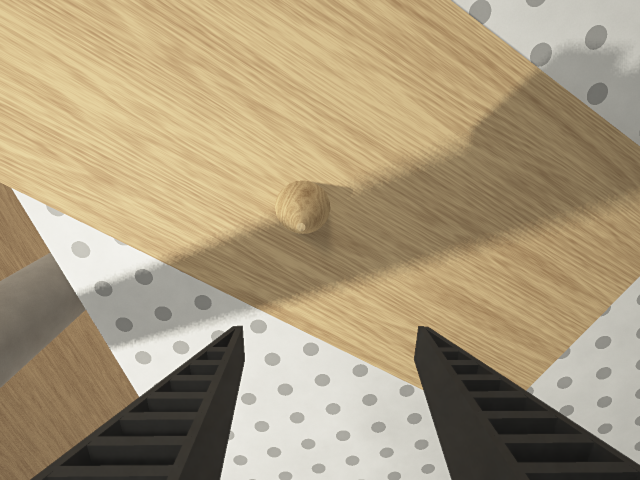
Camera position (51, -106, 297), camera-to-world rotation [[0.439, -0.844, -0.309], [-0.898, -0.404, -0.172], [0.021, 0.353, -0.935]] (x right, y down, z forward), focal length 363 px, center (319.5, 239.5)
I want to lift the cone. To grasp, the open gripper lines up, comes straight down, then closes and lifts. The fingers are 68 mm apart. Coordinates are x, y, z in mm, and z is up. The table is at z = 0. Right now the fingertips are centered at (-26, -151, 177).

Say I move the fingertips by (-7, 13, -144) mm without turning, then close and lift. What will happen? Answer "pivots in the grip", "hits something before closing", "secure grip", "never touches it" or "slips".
secure grip

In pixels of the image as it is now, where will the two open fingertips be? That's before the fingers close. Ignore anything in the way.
(257, 227) and (346, 228)

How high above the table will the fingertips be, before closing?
33 mm
